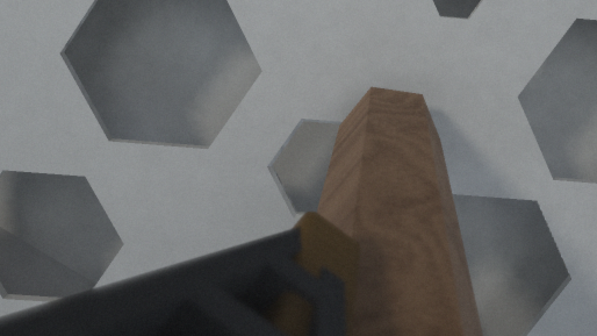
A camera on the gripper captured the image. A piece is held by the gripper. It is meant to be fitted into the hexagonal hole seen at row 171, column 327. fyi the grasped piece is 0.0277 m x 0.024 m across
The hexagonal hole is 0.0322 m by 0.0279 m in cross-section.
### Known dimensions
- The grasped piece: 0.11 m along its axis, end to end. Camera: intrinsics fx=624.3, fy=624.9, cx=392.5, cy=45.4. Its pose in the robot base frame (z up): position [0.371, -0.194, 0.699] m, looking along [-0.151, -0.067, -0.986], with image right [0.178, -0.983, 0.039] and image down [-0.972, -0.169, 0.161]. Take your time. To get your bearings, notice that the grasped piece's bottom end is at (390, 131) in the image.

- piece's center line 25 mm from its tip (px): (389, 166)
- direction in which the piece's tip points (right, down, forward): [0.00, -0.20, 0.98]
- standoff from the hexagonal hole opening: 6 mm
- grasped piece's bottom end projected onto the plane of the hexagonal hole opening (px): (389, 124)
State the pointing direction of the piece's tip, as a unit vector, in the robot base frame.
[0.04, -0.03, -1.00]
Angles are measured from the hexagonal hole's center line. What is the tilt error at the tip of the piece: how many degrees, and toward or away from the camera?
2.1° toward the camera
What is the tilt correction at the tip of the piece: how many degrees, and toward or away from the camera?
2.1° away from the camera
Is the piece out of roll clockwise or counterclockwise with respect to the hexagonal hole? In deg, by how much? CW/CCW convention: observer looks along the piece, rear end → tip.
3.1° clockwise
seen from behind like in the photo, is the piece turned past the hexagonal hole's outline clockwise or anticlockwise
clockwise
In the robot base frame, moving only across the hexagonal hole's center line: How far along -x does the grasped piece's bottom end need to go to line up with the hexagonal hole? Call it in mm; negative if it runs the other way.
17
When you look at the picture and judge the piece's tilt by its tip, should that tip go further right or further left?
The tip should go further left.
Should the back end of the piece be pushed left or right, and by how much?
Right, 2.1°
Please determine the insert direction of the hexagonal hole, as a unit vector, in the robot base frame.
[0.00, 0.00, -1.00]
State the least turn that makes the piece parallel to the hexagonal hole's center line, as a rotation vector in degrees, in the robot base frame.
[2, 2, 0]
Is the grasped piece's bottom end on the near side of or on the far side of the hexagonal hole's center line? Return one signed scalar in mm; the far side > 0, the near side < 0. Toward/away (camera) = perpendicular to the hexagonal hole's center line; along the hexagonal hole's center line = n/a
-15
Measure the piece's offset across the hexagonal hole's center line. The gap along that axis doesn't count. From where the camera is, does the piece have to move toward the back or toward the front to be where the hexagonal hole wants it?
back
